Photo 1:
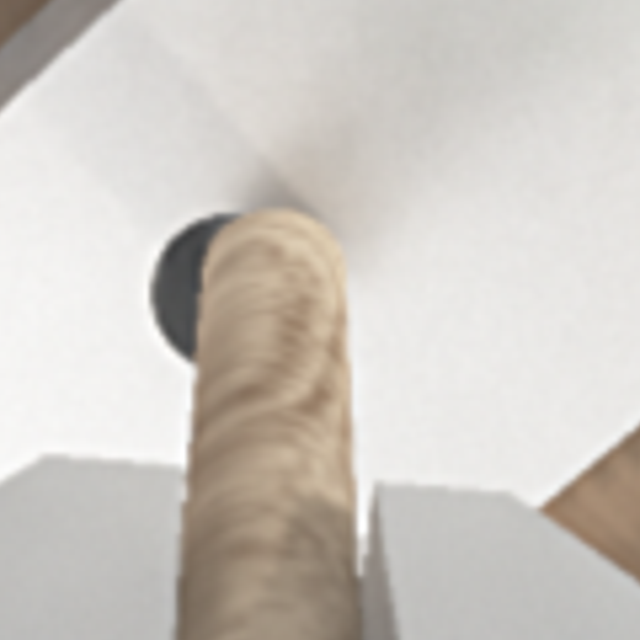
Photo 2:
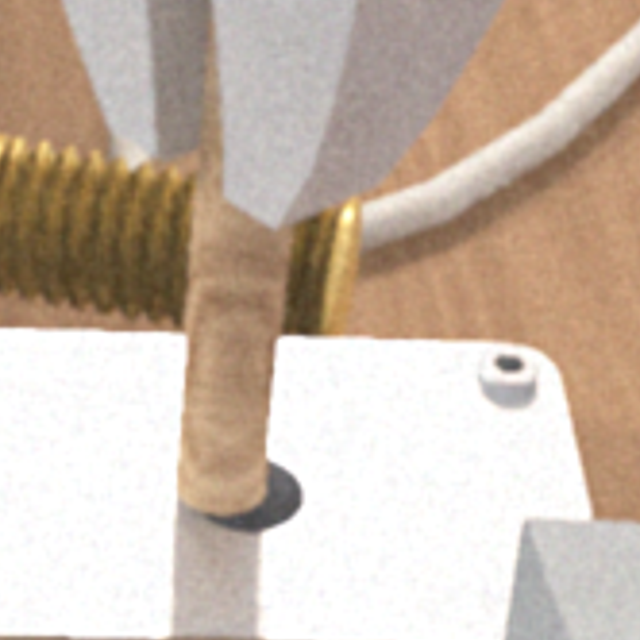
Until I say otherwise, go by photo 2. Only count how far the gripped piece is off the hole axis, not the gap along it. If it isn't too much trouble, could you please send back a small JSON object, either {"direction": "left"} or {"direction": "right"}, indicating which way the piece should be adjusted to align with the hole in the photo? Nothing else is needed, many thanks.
{"direction": "right"}
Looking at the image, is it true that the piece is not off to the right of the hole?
Yes
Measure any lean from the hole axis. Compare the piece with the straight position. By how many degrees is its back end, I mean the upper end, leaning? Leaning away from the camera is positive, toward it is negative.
+5°
